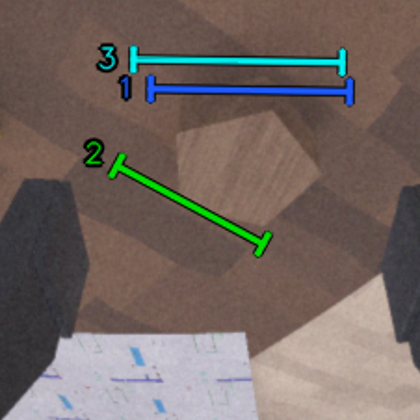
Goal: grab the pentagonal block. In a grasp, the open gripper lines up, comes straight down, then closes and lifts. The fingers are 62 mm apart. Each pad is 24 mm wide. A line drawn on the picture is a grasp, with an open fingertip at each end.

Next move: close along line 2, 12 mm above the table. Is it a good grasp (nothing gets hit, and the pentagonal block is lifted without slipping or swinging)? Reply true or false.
false
